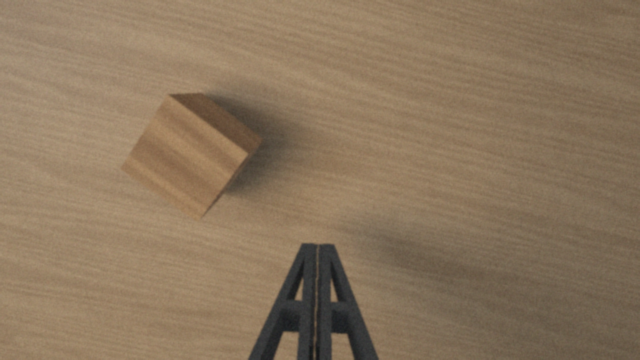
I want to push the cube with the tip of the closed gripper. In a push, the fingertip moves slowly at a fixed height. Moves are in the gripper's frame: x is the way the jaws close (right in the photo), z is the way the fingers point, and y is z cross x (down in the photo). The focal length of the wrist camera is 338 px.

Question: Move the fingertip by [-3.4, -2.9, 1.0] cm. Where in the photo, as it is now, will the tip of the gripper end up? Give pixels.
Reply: [224, 169]

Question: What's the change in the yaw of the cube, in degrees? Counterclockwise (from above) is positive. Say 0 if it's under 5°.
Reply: 9

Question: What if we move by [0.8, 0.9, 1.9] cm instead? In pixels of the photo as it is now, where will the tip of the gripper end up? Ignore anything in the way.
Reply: [336, 234]

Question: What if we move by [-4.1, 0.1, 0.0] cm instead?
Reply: [209, 249]

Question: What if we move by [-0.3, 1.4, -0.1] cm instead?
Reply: [310, 277]

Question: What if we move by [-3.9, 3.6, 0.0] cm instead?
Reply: [226, 306]
